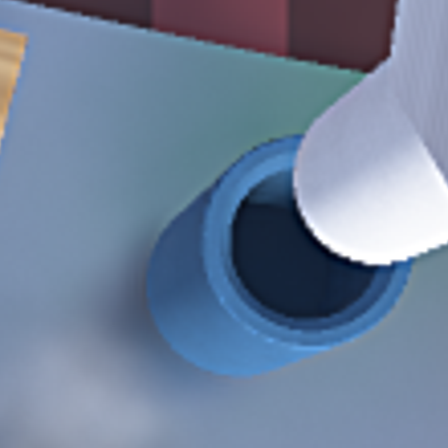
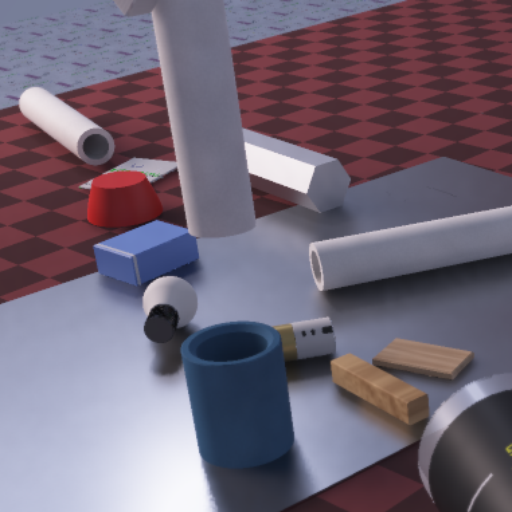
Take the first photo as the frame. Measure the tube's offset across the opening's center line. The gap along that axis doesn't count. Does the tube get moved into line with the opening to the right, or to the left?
right
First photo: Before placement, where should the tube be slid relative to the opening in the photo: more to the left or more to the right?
It should be slid more to the right.
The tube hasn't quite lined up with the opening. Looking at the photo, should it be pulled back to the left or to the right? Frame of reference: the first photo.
It should be pulled back to the right.
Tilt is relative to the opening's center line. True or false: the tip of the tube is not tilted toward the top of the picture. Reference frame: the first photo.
False
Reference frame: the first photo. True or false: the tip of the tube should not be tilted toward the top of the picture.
True
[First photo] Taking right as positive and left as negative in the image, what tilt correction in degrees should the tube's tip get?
-3°
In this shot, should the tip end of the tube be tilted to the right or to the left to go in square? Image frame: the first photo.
It should be tilted to the left.
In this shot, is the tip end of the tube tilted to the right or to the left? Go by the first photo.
It's tilted to the right.
